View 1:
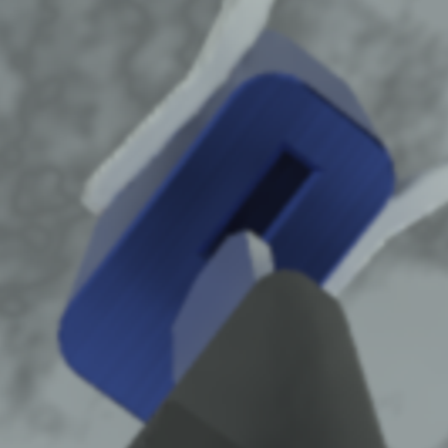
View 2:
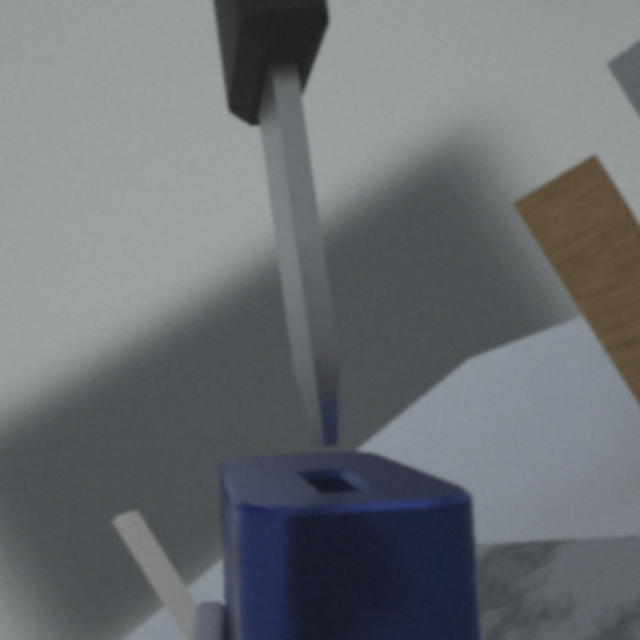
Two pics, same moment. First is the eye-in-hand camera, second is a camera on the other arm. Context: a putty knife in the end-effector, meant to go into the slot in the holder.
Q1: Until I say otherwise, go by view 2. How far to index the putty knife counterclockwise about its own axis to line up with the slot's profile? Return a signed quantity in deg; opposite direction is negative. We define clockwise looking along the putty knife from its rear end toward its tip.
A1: -1
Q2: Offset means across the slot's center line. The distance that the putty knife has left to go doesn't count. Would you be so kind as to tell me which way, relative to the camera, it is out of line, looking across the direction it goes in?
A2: Away from the camera
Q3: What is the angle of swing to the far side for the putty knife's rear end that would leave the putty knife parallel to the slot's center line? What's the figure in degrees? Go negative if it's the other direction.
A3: -2
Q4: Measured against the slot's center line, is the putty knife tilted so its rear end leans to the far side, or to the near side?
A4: Far side
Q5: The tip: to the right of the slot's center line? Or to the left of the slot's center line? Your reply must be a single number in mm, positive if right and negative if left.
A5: -0.6
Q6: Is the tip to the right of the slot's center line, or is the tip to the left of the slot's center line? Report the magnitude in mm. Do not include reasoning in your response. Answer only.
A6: Left, 0.6 mm
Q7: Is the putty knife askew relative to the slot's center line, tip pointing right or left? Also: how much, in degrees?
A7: Right, 5°
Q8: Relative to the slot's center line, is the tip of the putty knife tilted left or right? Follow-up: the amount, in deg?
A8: Right, 5°
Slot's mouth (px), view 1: (259, 212)
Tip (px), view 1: (217, 262)
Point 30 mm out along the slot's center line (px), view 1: (266, 273)
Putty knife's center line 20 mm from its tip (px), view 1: (225, 327)
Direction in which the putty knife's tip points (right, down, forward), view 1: [-0.12, -0.28, 0.95]
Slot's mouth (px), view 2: (334, 479)
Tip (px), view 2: (326, 445)
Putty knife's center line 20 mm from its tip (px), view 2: (296, 237)
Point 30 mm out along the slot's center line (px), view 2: (317, 134)
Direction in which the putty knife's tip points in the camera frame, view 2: [0.13, 0.99, -0.09]
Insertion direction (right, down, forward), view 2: [0.05, 1.00, -0.04]
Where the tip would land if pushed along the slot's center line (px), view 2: (327, 471)
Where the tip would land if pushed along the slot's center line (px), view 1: (217, 257)
